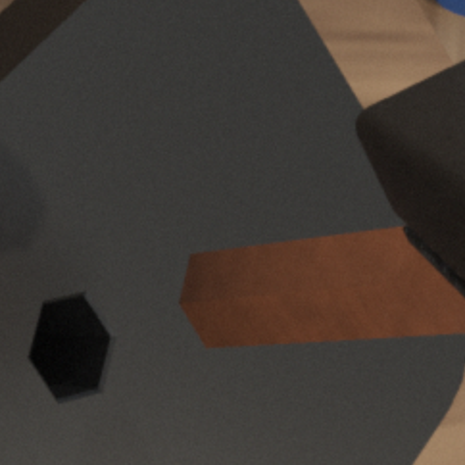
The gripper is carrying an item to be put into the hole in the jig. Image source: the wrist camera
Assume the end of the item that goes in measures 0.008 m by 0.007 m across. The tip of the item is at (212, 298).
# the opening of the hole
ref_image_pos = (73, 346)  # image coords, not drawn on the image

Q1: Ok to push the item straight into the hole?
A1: No. Tilt the item's tail end 4.8° down in the image, pivoting on its leading end. Roll it 4.3° counterclockwise, as seen from its tail end. Move the item 4 mm down in the image and 5 mm closer to the camera. Then slide it straight in.
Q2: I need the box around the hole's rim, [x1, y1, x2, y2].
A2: [33, 296, 111, 398]
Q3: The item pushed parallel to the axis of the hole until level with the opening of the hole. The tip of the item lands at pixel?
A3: (118, 296)
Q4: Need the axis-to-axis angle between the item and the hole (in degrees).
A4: 4.8°
